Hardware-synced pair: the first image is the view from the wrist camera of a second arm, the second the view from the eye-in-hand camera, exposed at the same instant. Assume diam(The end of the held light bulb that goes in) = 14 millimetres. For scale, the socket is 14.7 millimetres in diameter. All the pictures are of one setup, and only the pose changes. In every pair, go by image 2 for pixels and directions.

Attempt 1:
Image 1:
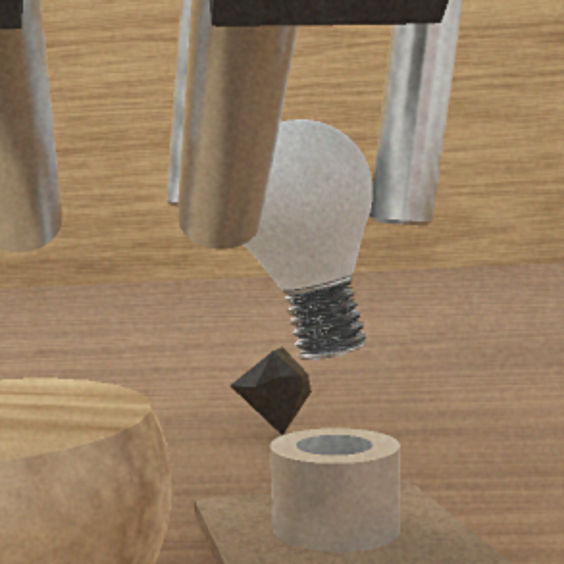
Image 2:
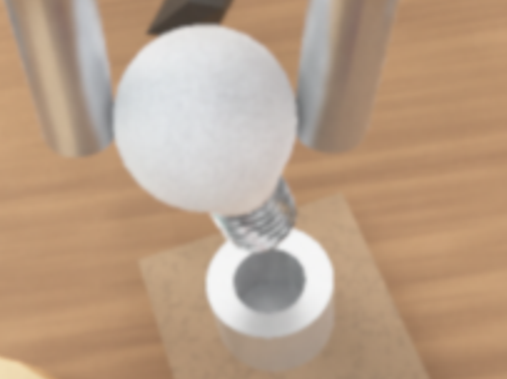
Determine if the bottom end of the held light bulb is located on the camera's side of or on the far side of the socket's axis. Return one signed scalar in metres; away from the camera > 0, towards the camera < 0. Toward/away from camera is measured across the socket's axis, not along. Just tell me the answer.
0.0026
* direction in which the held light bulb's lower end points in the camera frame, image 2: [0.32, 0.45, 0.84]

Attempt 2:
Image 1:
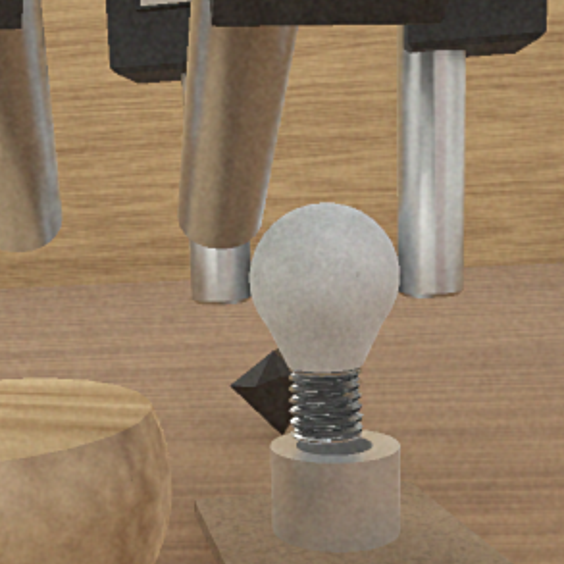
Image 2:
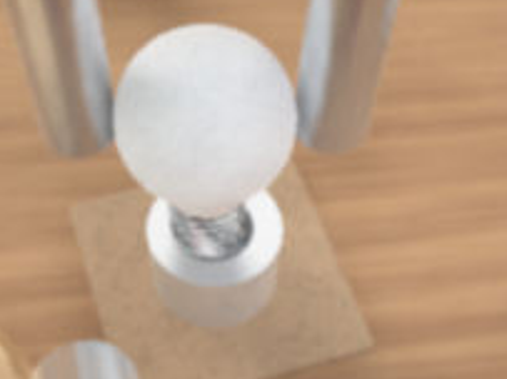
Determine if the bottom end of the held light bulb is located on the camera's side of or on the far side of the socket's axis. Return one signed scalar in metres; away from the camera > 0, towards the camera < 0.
-0.0010
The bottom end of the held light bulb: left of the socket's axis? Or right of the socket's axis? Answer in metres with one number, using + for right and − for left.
-0.0014
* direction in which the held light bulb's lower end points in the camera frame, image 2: [0.00, 0.49, 0.87]

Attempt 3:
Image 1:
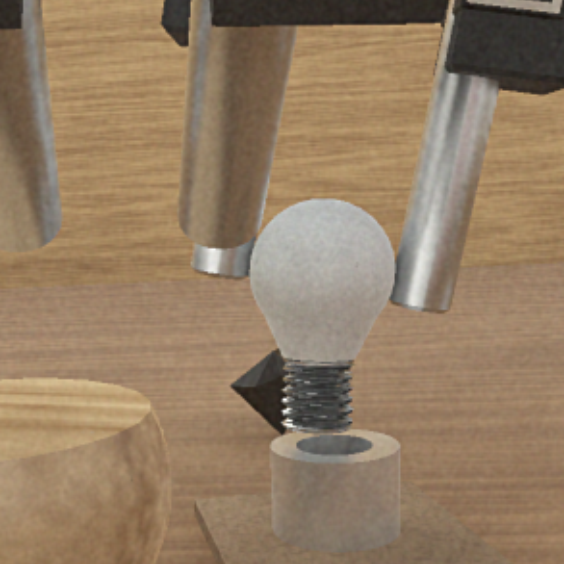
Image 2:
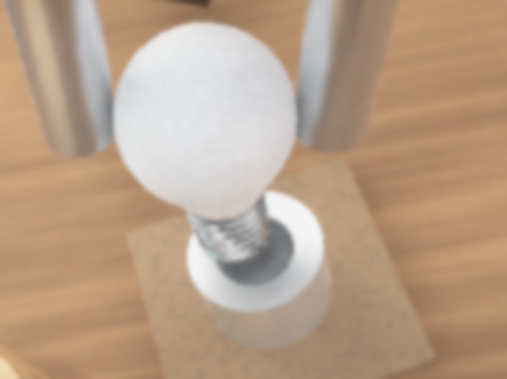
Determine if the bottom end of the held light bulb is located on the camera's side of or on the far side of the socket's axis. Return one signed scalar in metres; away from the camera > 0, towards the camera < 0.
0.0033
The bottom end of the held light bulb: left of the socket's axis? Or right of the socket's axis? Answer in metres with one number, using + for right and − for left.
-0.0024
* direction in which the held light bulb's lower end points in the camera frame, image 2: [0.16, 0.52, 0.84]

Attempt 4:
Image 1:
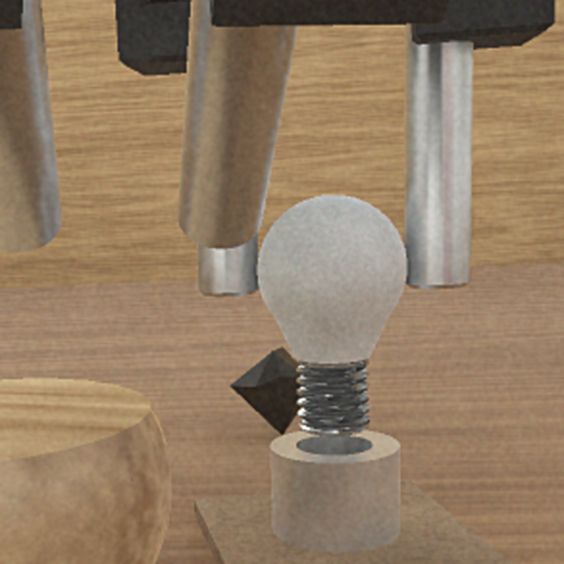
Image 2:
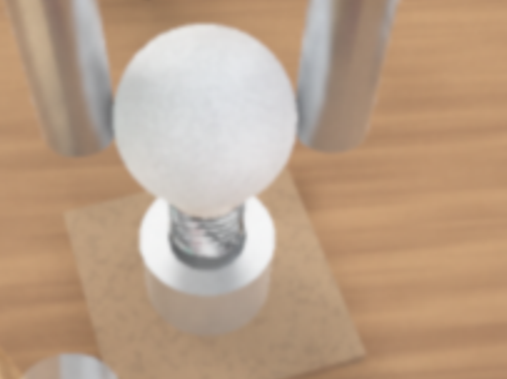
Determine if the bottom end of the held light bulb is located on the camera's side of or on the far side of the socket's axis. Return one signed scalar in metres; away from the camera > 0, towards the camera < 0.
0.0000
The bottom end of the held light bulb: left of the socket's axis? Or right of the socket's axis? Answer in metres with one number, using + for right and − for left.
0.0000
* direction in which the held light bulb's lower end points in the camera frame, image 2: [0.00, 0.49, 0.87]

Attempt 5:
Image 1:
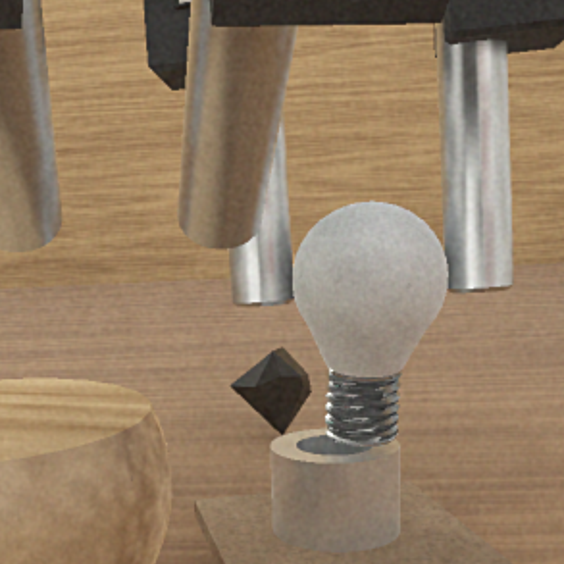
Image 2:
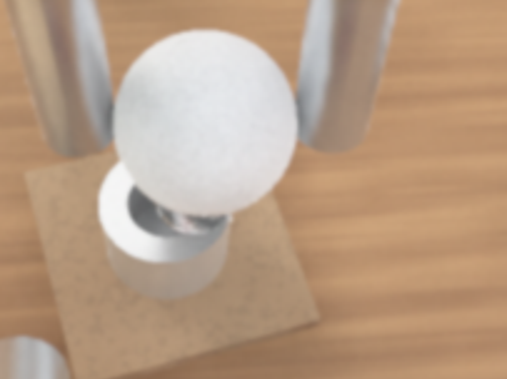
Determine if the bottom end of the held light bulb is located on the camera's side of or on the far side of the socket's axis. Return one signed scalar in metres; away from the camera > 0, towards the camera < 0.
-0.0010
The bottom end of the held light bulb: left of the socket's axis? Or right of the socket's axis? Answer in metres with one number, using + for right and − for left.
0.0050
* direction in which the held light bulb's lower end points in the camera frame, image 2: [-0.09, 0.30, 0.95]
